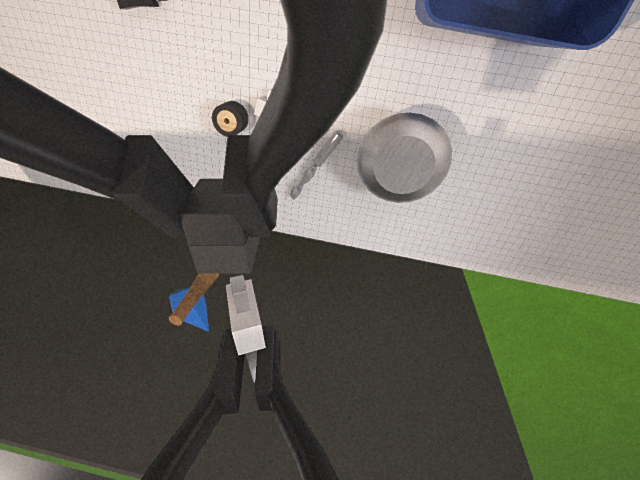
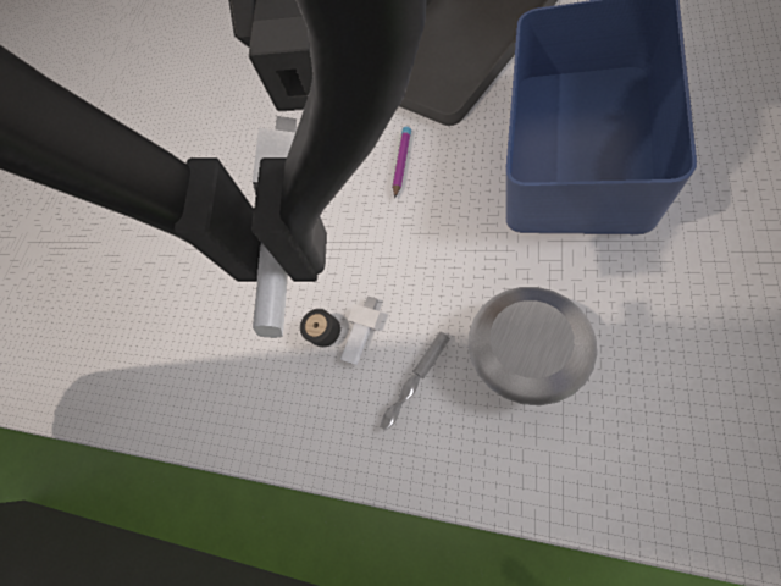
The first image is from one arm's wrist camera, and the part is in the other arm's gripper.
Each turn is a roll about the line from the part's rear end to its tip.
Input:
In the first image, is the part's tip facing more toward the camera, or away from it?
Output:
toward

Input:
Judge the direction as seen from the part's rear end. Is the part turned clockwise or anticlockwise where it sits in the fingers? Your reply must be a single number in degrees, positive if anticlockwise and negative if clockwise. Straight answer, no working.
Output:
-13.1
